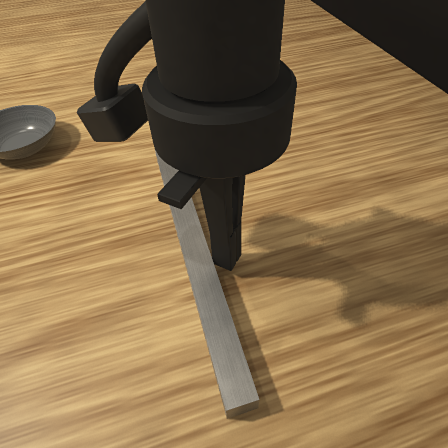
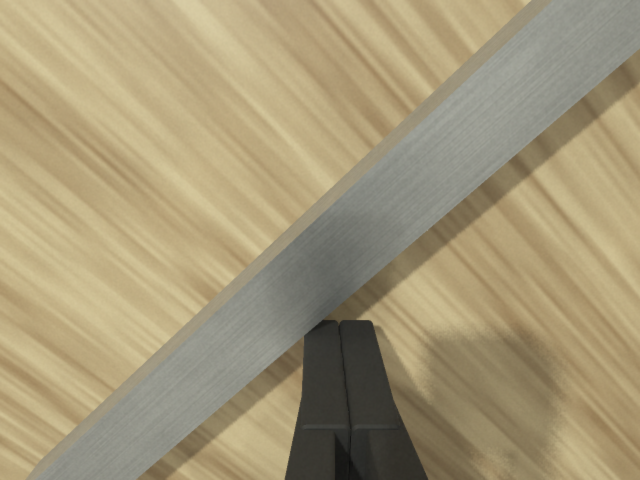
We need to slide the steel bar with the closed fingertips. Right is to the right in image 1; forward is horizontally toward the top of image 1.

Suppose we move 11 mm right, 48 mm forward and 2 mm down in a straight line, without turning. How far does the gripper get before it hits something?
All the way
